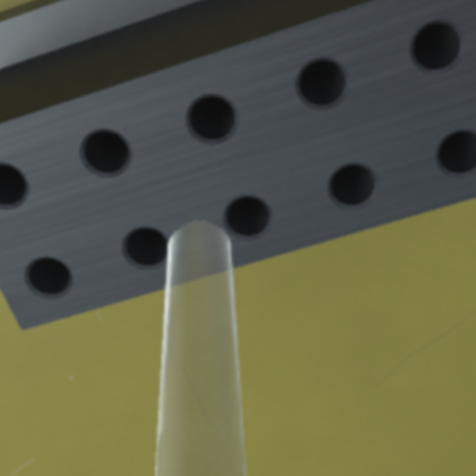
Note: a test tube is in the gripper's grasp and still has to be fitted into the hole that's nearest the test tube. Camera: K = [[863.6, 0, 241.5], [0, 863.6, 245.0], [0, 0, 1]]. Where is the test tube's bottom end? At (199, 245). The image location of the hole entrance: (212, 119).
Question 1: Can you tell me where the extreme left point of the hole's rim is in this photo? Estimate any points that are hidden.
(189, 117)
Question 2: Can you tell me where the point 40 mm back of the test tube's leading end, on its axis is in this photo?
(200, 438)
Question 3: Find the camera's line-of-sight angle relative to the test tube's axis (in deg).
30°
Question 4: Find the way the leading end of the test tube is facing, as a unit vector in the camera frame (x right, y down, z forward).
[-0.04, -0.50, 0.86]
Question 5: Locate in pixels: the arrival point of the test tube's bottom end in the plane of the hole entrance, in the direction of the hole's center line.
(212, 114)
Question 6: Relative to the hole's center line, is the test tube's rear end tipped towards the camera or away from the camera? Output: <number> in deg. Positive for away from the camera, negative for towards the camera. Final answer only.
3
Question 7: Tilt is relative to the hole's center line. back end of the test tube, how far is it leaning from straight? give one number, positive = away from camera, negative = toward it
+3°
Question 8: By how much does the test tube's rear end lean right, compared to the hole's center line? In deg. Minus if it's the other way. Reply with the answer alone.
3
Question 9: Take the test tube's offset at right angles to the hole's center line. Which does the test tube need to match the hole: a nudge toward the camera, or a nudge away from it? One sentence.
It needs a nudge away from the camera.
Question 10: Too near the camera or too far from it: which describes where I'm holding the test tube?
Too near the camera.
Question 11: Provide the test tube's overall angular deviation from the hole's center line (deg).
4°
